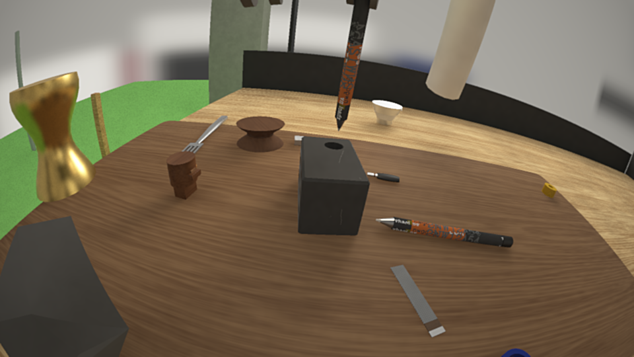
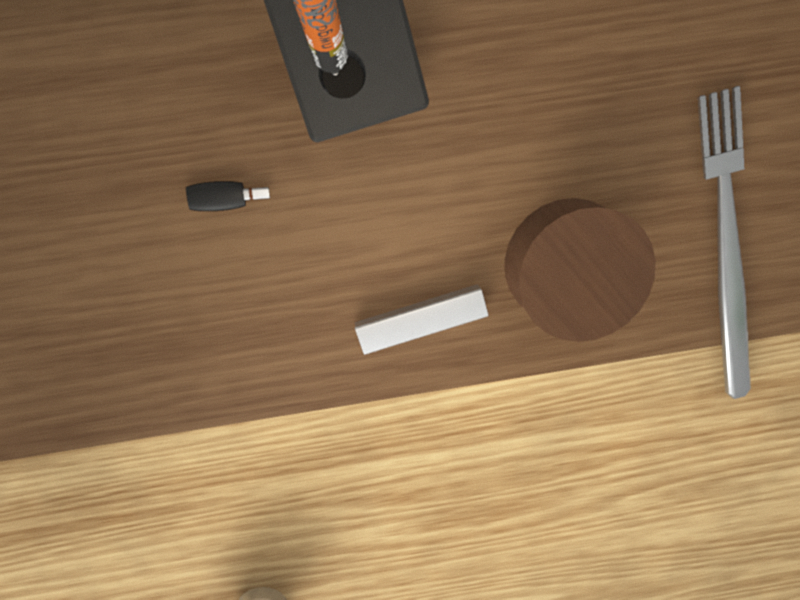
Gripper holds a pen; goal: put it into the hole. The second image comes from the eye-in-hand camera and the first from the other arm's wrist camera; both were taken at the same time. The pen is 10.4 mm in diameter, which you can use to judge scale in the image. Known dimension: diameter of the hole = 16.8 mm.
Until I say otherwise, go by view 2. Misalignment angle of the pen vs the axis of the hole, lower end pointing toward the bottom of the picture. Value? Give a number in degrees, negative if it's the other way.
19
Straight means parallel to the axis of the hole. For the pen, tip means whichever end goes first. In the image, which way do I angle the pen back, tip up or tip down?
Tip up
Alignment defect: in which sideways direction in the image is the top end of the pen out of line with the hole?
Left
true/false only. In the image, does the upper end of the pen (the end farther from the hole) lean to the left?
true
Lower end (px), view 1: (338, 130)
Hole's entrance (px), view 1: (333, 145)
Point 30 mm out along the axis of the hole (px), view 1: (338, 111)
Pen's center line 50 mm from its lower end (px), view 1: (348, 77)
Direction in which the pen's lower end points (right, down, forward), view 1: [-0.10, 0.66, 0.75]
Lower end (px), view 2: (335, 73)
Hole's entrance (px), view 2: (342, 73)
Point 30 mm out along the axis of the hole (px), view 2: (341, 69)
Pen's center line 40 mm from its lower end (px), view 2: (318, 14)
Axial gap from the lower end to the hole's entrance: 13.8 mm
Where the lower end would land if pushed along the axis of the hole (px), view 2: (336, 75)
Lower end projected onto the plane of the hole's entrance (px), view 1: (336, 145)
